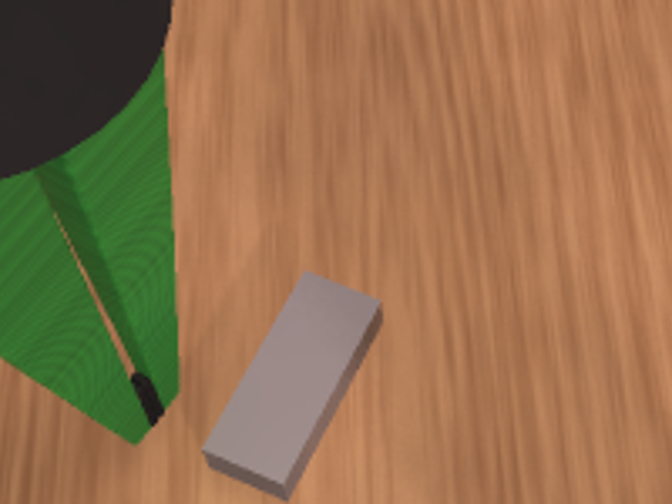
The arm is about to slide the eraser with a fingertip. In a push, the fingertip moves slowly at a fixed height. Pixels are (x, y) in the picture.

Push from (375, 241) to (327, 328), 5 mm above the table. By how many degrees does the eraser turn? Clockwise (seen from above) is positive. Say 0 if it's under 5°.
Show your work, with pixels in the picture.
In the picture, it goes mostly down.
The center of mass is at (296, 383).
The push's line passes through the center of mass.
Pushing down, through the center of mass, slides it with almost no turn.
Answer: 0
